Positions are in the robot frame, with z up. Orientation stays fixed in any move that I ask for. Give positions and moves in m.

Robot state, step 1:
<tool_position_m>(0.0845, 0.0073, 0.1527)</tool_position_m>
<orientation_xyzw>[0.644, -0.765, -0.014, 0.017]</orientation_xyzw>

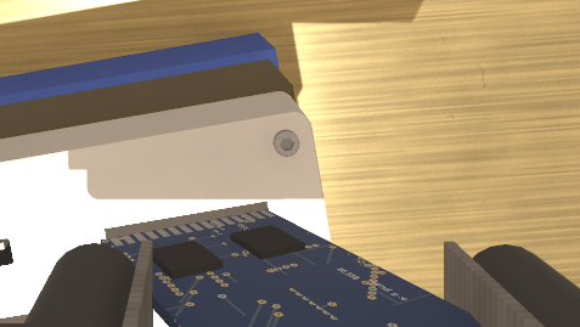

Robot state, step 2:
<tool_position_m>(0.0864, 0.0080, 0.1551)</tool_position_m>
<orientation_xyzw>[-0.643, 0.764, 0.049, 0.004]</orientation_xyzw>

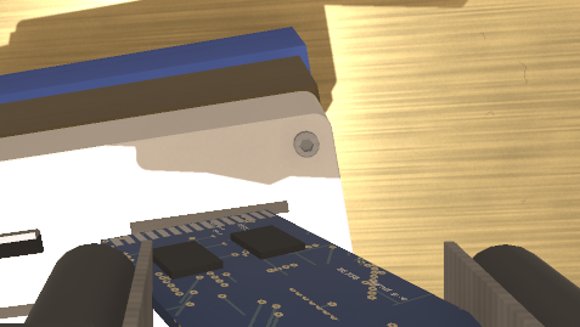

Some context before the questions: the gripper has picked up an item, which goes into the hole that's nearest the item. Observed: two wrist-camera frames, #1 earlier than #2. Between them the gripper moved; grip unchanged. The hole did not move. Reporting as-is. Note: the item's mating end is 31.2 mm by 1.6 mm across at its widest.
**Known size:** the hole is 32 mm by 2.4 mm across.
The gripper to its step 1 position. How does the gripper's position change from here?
(-0.0019, -0.0007, -0.0024)
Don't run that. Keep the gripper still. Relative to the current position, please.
(0.0000, 0.0000, 0.0000)
